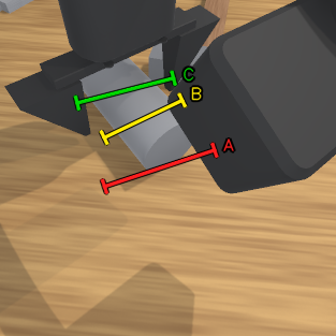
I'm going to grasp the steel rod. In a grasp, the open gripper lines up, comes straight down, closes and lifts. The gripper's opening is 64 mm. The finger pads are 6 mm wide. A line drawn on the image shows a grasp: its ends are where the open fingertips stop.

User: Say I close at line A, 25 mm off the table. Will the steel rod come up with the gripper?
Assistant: No.
